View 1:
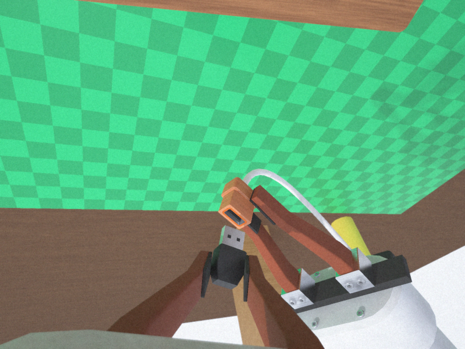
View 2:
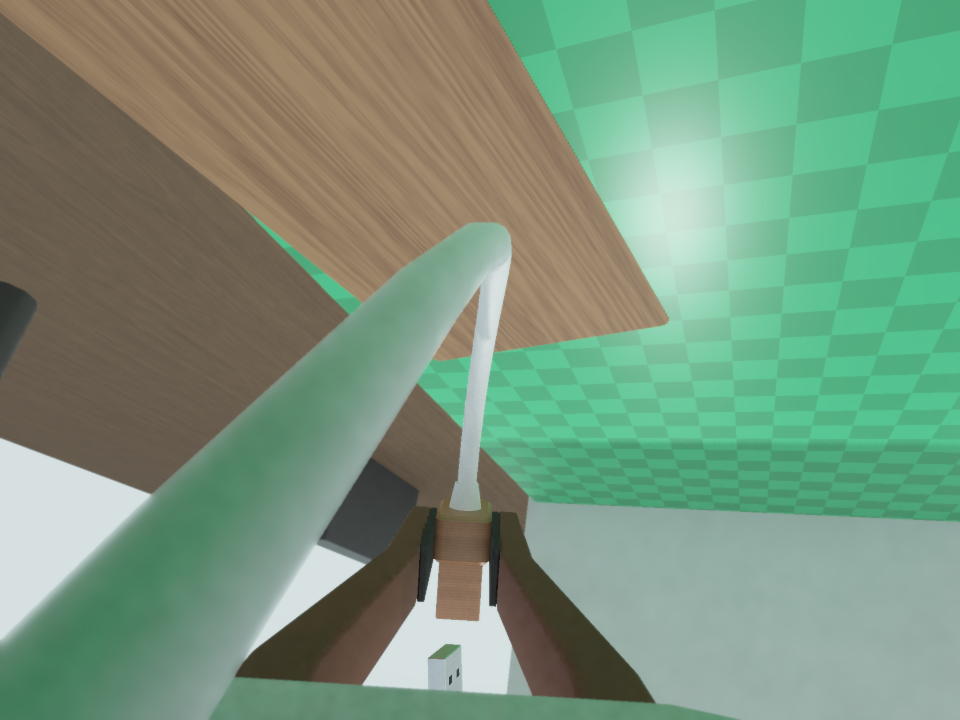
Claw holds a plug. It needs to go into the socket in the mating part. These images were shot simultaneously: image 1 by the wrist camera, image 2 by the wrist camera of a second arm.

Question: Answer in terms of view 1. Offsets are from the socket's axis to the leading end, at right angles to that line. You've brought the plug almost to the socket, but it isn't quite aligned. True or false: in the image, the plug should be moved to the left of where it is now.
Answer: True

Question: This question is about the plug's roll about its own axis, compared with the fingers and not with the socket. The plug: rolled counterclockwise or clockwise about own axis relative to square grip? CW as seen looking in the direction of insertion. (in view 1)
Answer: clockwise

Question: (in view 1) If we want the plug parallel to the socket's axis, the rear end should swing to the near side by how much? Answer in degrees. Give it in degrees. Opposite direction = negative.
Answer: 11

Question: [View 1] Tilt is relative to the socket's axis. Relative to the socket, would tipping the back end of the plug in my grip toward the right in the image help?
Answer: No

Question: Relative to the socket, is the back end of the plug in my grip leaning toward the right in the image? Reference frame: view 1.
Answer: Yes

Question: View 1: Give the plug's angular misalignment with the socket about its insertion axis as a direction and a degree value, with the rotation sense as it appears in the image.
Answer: anticlockwise 17 deg

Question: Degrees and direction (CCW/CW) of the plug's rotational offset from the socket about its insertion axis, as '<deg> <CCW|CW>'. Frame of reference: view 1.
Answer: 17 CCW

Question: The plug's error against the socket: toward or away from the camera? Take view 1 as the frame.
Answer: Toward

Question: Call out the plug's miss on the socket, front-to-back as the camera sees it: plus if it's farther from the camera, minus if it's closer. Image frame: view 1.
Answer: -2 mm
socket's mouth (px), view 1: [234, 217]
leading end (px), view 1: [233, 230]
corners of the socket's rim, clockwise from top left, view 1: [223, 212], [229, 208], [245, 221], [239, 225]
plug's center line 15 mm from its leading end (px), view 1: [229, 256]
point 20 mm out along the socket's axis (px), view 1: [226, 244]
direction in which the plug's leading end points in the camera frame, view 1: [0.14, -0.75, 0.65]
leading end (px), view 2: [444, 650]
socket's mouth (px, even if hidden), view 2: [458, 604]
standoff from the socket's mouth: 11 mm
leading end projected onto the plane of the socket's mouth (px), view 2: [447, 604]
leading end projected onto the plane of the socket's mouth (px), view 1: [237, 215]

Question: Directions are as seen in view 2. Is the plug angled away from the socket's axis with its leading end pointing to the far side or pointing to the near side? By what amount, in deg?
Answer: 10° to the far side
